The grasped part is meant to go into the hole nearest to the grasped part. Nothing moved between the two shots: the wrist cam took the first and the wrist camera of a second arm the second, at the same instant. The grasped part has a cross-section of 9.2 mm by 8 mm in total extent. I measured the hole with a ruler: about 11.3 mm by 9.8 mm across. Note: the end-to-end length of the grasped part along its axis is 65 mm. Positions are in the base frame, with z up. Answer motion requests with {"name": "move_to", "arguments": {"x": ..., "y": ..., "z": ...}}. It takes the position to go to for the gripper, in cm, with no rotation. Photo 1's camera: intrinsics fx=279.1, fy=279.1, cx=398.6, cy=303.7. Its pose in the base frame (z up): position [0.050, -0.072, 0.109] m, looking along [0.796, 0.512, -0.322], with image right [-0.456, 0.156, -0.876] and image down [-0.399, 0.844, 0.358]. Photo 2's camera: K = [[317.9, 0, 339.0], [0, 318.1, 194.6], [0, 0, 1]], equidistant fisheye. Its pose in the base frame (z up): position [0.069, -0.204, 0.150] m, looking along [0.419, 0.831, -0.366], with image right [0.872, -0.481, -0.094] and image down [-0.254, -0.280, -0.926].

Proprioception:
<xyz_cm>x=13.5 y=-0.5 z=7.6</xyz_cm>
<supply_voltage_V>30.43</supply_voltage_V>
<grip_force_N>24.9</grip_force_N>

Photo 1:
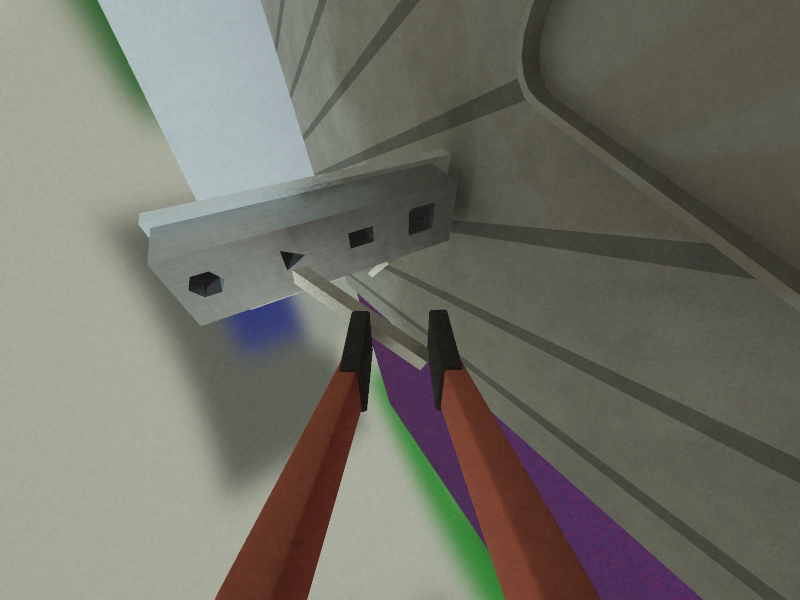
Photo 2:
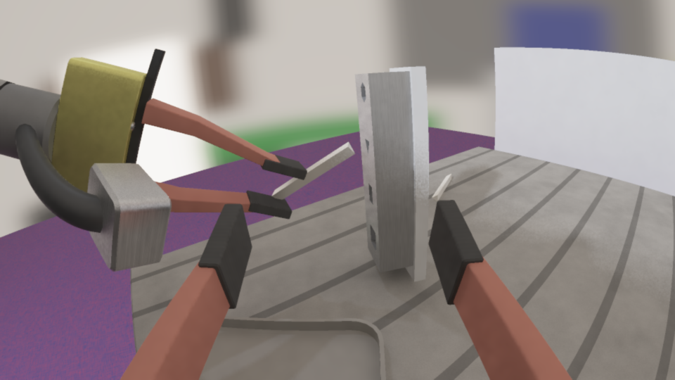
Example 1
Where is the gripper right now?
x=13.5 y=-0.5 z=7.6
